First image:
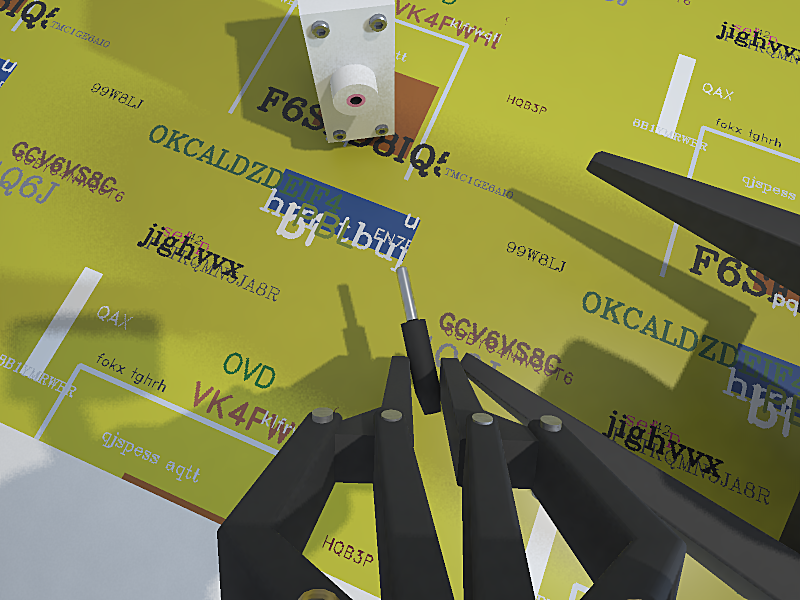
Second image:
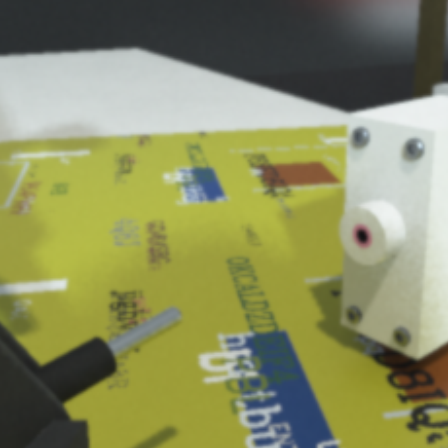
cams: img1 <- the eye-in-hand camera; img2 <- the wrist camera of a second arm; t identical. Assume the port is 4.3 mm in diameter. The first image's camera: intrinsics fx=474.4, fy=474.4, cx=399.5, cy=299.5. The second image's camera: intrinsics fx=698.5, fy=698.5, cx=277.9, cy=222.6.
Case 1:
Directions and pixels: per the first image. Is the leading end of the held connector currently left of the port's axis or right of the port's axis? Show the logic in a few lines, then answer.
Tip at (401, 267), port at (356, 100)
Gap along the axis ≈ 65.9 mm
Pushed straight in, it lands at (372, 94)
Its miss has a component of 16.7 px right
Scale that way ≈ 2.78 px/mm
Offset = 16.7 / 2.78 = 6.0 mm
Answer: Right
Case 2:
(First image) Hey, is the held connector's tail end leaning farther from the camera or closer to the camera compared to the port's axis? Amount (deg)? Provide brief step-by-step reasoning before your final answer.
If it were straight, the held connector would be seen about 71° from end-on
It's seen about 78° from end-on
Its tail end leans 78 - 71 = 7° farther from the camera, so its tip points closer to the camera
Answer: Farther, 7°
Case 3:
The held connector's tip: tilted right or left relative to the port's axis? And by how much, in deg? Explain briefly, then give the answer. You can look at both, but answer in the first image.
Tip at (401, 267)
30 mm back along its center line: (421, 359)
If it were straight, that would be at (416, 359)
The difference has a component of 4.5 px right
At about 3.23 px/mm, that's 4.5 / 3.23 = 1.4 mm
Its tail end leans asin(1.4 / 30) = 3° that way, so its tip points left
Answer: Left, 3°
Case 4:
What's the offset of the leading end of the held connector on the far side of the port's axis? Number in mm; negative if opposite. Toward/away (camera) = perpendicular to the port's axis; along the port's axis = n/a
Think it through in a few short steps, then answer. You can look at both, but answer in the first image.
The first image: tip at (401, 267), port at (356, 100)
The second image: tip at (177, 314), port at (362, 236)
Let g be the gap along the axis, d the offset away from the first image's camera, and s the offset to the right in the first image
s ≈ 6.0 mm
In the first image it looks 50.7 mm out along the axis: 0.79 g + 0.62 d - 0.01 s = 50.7
In the second image it looks 1.4 mm across the axis (down is positive): 0.88 d + 0.47 s = 1.4
Solving: g = 65.5 mm, d = -1.6 mm
Answer: -1.6
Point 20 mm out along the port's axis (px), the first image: (363, 148)
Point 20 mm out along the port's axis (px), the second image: (311, 255)
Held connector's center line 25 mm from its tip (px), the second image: (72, 373)
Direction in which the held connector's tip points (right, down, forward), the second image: [0.69, -0.35, 0.64]
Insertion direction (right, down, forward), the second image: [0.73, -0.24, 0.64]
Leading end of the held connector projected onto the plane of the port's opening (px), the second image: (379, 235)
